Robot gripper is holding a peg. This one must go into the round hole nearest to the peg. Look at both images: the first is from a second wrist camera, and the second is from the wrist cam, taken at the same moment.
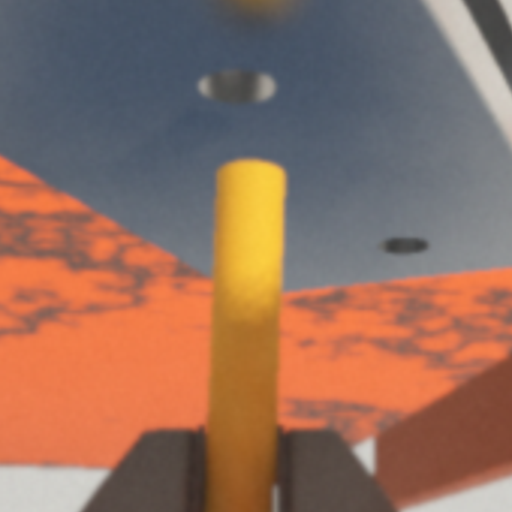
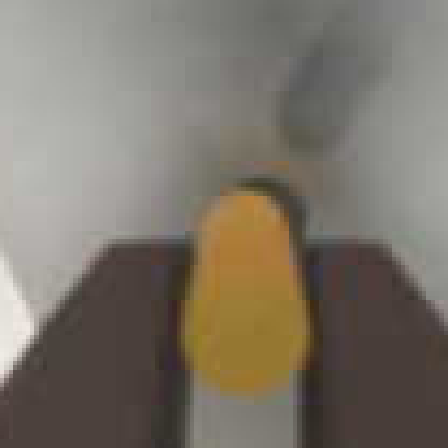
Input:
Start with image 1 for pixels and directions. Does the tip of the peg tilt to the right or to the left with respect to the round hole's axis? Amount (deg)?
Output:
Right, 1°
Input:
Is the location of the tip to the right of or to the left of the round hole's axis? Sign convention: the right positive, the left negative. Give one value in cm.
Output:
+0.1
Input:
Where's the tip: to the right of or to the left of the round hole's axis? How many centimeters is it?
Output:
Right, 0.1 cm
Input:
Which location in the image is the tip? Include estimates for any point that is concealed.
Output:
x=250, y=174
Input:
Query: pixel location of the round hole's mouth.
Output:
x=237, y=87
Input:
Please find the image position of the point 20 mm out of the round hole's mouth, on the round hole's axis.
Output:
x=234, y=268
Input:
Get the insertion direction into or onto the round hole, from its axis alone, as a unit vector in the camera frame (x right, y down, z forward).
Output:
[0.00, -0.98, 0.19]
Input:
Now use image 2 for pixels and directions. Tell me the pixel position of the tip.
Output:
x=245, y=232
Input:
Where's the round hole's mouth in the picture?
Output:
x=264, y=221
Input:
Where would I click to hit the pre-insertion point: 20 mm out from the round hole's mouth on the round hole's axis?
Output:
x=261, y=249
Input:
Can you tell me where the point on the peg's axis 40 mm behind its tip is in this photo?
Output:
x=245, y=309
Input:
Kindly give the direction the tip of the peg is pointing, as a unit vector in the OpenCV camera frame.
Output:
[-0.03, -0.09, 1.00]
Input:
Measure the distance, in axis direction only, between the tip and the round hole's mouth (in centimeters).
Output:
1.0 cm
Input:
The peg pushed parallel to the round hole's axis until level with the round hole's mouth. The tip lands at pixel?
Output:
x=247, y=219
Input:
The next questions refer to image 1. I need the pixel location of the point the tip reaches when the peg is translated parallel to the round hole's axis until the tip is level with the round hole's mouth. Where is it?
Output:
x=251, y=88
